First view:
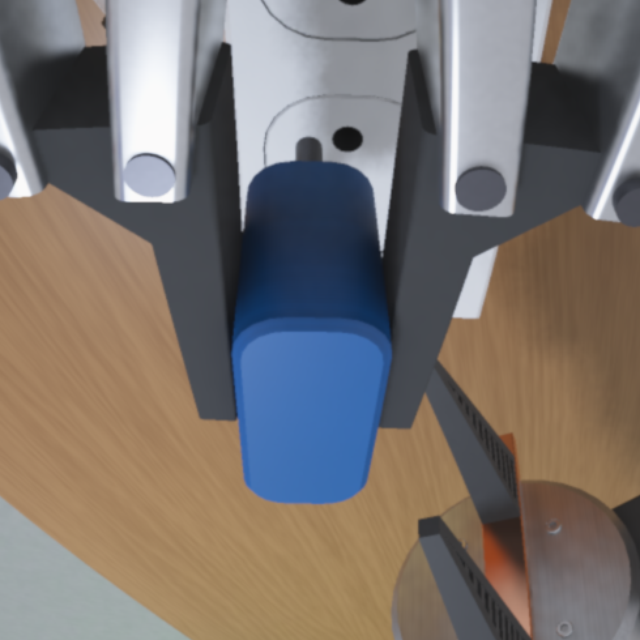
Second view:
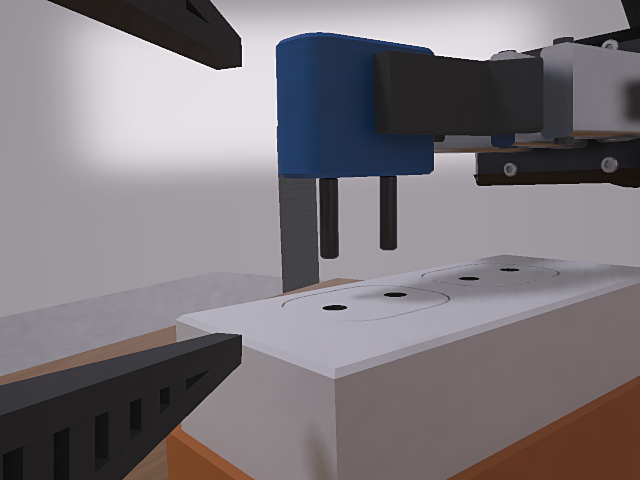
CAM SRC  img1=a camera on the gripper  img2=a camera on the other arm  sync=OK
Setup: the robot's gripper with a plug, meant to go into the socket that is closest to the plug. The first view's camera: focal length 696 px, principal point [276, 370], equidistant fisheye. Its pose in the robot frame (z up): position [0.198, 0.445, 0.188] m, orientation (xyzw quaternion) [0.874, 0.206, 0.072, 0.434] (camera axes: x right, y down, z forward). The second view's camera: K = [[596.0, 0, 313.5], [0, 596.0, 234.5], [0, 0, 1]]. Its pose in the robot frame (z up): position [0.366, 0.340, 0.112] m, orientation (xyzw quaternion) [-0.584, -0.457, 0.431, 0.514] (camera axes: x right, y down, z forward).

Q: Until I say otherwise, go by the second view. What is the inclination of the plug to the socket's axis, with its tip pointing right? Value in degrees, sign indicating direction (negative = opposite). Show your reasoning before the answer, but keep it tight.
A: Tip at [360, 253]
30 mm back along its center line: [359, 127]
If it were straight, that would be at [356, 127]
The difference has a component of 2.3 px right
At about 4.27 px/mm, that's 2.3 / 4.27 = 0.5 mm
Its rear end leans asin(0.5 / 30) = 1° that way, so its tip points left
Final answer: -1

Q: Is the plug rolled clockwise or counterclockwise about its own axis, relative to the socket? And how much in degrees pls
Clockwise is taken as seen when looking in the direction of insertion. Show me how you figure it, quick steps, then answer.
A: Across its tip, its midline runs from [322, 258] to [394, 248]
Matched to the socket, that would run from [323, 259] to [393, 248]
So it's rolled about 1° clockwise
Final answer: 1° clockwise

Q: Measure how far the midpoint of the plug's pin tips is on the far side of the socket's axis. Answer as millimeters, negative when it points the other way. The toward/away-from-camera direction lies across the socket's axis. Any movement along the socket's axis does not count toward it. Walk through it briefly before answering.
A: The second view: tip at [360, 253], socket at [366, 300]
The first view: tip at [307, 192], socket at [345, 182]
Let g be the gap along the axis, d the offset away from the second view's camera, and s the offset to the right in the second view
s ≈ -1.2 mm
In the second view it looks 11.3 mm out along the axis: 0.98 g + 0.21 d = 11.3
In the first view it looks 1.5 mm out along the axis: 0.59 g - 0.59 d - 0.55 s = 1.5
Solving: g = 9.7 mm, d = 8.3 mm
Final answer: +8.3
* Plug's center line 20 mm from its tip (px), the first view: [308, 273]
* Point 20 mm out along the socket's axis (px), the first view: [348, 254]
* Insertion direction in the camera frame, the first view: [0.05, -0.79, 0.61]
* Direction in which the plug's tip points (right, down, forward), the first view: [0.03, -0.79, 0.62]
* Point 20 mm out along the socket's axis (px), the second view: [364, 213]
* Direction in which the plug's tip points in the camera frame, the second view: [0.02, 0.99, 0.12]
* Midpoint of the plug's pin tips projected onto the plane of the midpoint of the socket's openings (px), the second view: [361, 293]
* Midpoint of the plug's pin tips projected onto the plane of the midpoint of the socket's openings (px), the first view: [308, 159]
